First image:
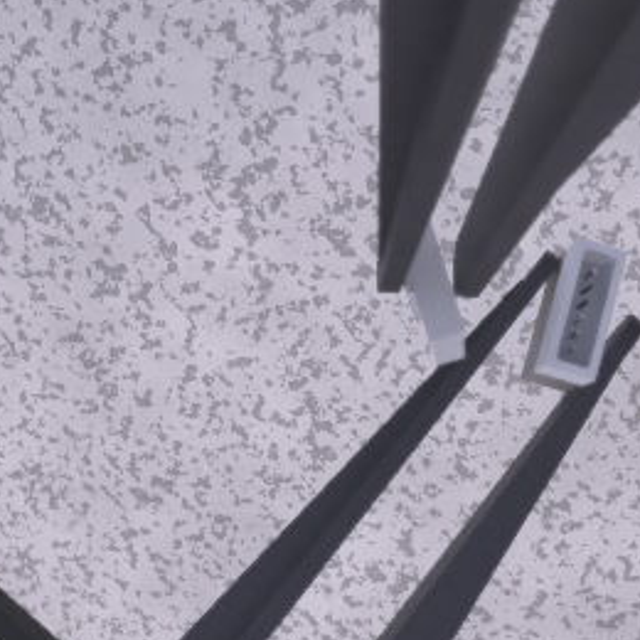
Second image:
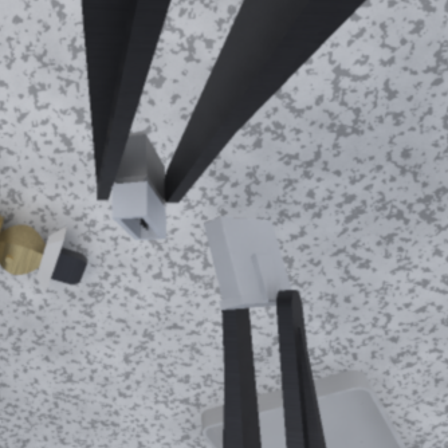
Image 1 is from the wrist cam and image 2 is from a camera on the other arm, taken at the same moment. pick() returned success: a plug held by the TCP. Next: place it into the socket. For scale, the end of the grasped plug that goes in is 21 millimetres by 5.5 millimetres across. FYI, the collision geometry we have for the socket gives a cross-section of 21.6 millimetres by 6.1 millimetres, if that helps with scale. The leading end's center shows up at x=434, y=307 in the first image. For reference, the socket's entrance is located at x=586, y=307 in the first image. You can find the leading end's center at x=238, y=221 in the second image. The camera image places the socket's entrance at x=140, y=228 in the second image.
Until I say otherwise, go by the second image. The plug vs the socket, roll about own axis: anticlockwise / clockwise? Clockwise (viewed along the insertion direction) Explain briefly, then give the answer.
Across its leading end, its midline runs from x=229, y=224 to x=247, y=217
Matched to the socket, that would run from x=227, y=224 to x=249, y=218
So it's rolled about 32° anticlockwise
=> Anticlockwise

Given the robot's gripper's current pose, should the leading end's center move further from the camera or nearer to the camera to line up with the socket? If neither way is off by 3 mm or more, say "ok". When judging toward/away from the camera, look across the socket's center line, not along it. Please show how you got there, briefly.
The second image: leading end at x=238, y=221, socket at x=140, y=228
The first image: leading end at x=434, y=307, socket at x=586, y=307
Let g be the gap along the axis, d the offset away from the second image's camera, and s the offset to the right in the second image
s ≈ 25.0 mm
In the second image it looks -1.9 mm out along the axis: 0.97 g + 0.26 d - 0.02 s = -1.9
In the first image it looks -21.7 mm out along the axis: 0.31 g + 0.82 d - 0.48 s = -21.7
Solving: g = 1.9 mm, d = -12.6 mm
=> Further

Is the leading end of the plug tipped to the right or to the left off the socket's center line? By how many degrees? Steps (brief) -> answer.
Leading end at x=238, y=221
20 mm back along its center line: x=260, y=302
If it were straight, that would be at x=243, y=303
The difference has a component of 17.2 px to the right
At about 4.47 px/mm, that's 17.2 / 4.47 = 3.8 mm
Its tail end leans asin(3.8 / 20) = 11° that way, so its leading end points to the left
=> Left, 11 degrees

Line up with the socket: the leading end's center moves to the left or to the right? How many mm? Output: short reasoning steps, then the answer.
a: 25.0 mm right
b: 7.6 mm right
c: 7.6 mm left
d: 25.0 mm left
Leading end at x=238, y=221, socket at x=140, y=228
Gap along the axis ≈ 1.9 mm
Pushed straight in, it lands at x=237, y=213
Its miss has a component of 97.4 px to the right
Scale that way ≈ 3.9 px/mm
Offset = 97.4 / 3.9 = 25.0 mm
=> d

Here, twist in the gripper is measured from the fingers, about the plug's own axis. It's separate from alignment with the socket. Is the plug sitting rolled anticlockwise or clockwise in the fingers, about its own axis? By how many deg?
Anticlockwise, 17 degrees

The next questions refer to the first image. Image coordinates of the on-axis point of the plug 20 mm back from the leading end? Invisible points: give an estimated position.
x=427, y=272

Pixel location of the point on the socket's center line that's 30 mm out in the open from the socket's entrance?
x=637, y=273

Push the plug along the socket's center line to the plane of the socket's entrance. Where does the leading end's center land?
x=433, y=308
